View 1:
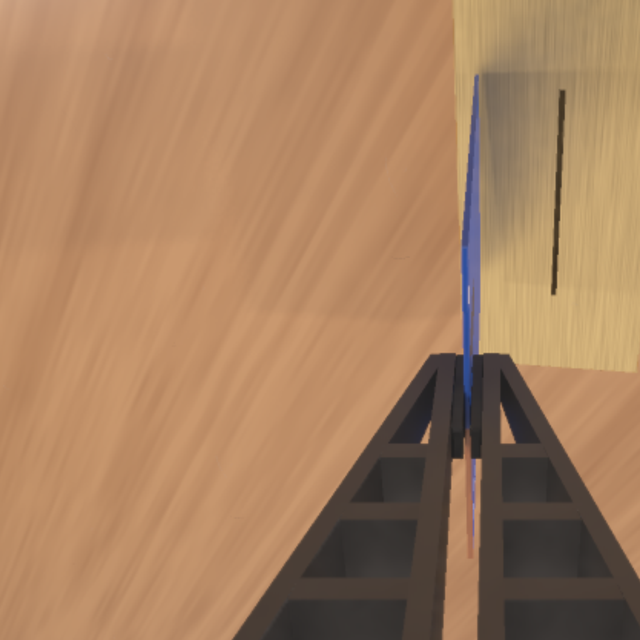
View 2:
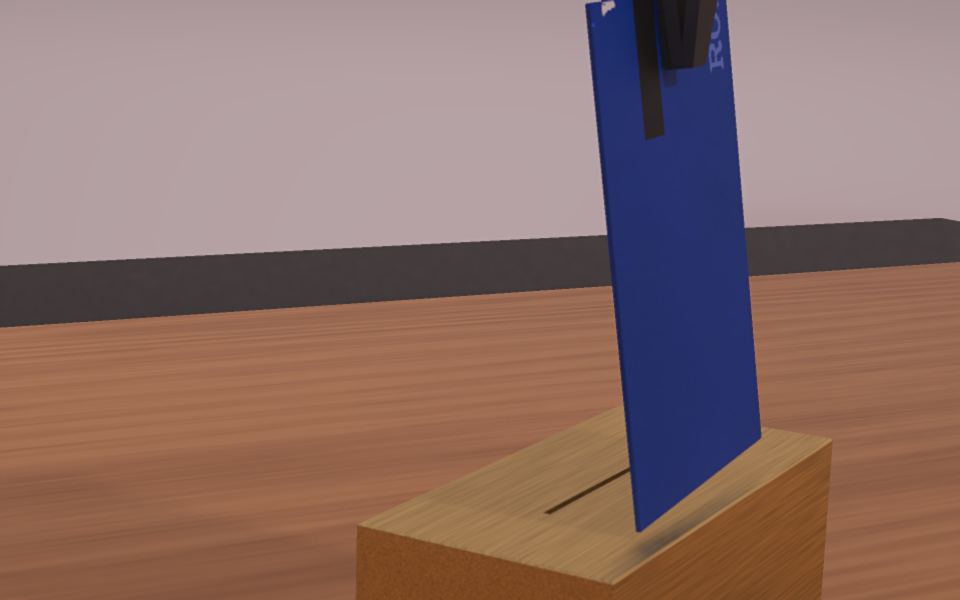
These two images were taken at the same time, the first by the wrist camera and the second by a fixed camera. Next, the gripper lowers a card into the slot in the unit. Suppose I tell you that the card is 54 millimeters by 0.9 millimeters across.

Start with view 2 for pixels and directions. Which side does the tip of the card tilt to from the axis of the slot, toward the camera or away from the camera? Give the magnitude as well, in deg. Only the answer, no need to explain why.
away, 1°

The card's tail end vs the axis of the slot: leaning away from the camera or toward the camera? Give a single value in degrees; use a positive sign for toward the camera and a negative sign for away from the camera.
1

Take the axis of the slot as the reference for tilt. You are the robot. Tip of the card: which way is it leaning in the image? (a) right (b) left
a

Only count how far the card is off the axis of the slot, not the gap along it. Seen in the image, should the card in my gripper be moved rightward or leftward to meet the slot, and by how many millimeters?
Leftward, 16 mm

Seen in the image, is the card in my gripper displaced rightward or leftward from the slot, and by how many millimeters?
Rightward, 16 mm

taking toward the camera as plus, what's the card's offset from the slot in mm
+11 mm

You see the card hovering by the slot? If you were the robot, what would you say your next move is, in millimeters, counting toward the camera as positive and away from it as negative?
-11 mm

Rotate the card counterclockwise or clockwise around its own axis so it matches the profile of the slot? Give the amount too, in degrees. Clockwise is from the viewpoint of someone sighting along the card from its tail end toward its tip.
0°
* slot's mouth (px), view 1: (557, 200)
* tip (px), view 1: (477, 189)
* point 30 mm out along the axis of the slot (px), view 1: (550, 265)
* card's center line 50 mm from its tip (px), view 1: (473, 294)
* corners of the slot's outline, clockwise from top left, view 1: (559, 93), (565, 93), (556, 292), (550, 292)
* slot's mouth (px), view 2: (616, 476)
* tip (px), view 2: (703, 482)
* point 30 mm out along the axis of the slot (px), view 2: (624, 317)
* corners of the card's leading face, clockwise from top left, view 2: (639, 530), (754, 440), (759, 440), (644, 530)
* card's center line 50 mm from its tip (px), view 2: (679, 204)
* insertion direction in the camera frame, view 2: [-0.03, 0.98, 0.19]
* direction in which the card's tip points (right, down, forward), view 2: [0.11, 0.98, 0.18]
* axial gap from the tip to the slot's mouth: 3 mm
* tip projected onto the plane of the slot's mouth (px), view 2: (702, 499)
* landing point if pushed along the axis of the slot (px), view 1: (479, 183)

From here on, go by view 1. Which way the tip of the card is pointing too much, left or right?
It points too much to the left.
